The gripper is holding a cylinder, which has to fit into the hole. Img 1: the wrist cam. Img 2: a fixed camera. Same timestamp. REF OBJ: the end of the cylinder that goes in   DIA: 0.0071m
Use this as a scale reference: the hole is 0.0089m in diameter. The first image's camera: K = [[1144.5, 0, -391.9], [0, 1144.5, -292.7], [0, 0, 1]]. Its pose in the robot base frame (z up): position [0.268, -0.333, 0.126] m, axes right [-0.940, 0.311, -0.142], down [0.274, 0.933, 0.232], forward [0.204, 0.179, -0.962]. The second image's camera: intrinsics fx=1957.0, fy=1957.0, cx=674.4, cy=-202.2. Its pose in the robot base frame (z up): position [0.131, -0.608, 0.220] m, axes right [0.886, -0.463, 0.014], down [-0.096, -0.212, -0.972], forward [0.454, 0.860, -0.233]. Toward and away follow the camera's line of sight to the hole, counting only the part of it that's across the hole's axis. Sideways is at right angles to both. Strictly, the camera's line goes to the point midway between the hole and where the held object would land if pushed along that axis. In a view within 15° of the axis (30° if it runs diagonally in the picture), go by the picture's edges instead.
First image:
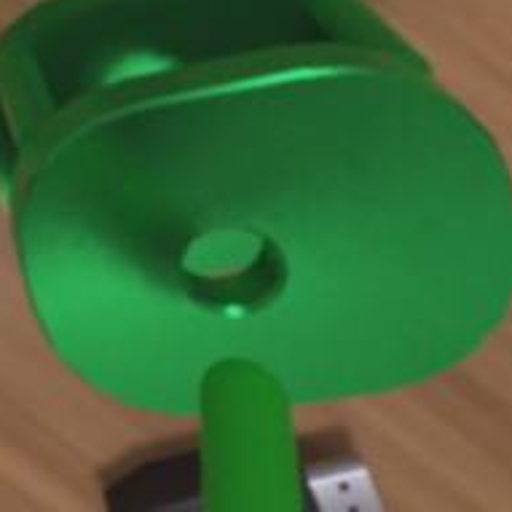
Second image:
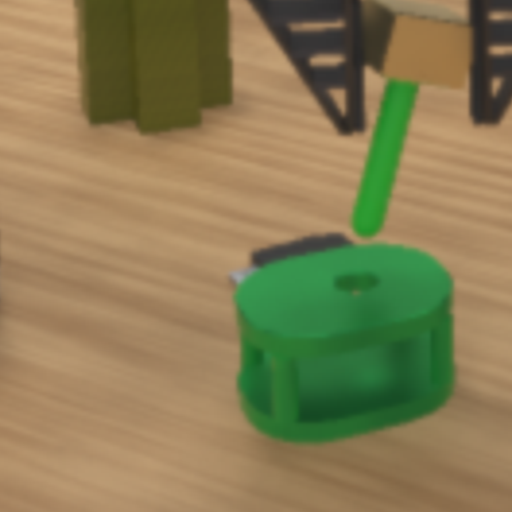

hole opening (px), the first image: (233, 272)
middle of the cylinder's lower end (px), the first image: (242, 369)
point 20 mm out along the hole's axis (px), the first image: (329, 449)
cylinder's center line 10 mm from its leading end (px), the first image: (249, 472)
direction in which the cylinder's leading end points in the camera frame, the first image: [0.40, -0.38, 0.83]
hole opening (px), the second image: (356, 280)
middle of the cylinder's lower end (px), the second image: (363, 237)
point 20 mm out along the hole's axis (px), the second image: (354, 193)
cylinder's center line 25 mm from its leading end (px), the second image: (392, 123)
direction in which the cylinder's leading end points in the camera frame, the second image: [-0.25, 0.97, 0.01]
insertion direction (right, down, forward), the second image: [-0.01, 0.97, 0.23]
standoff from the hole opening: 8.0 mm
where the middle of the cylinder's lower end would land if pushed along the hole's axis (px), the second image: (364, 271)
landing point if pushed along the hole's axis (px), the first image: (210, 304)
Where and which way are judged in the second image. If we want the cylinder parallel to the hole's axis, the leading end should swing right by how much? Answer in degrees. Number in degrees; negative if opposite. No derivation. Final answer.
16
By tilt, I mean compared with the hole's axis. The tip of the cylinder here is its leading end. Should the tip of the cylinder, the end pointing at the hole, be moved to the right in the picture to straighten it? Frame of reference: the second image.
Yes
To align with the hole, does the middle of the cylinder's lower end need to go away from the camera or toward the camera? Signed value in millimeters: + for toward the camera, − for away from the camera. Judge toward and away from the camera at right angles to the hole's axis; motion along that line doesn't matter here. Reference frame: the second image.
3.9
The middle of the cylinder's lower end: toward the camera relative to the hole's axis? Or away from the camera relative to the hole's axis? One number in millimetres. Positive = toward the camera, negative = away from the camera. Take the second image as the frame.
-3.9
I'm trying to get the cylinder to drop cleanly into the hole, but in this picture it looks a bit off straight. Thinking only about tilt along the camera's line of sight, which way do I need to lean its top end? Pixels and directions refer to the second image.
Toward the camera
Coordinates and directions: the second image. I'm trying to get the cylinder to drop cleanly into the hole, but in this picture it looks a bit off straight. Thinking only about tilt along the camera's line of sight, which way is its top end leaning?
Away from the camera
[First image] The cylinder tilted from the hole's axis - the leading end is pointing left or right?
right
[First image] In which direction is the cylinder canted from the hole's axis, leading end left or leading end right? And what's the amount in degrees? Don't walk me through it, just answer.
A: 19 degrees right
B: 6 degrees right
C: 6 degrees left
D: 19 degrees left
A
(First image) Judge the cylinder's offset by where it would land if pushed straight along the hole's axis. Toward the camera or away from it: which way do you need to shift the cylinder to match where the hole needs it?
Toward
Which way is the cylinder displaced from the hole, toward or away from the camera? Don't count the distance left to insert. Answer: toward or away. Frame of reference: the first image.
away
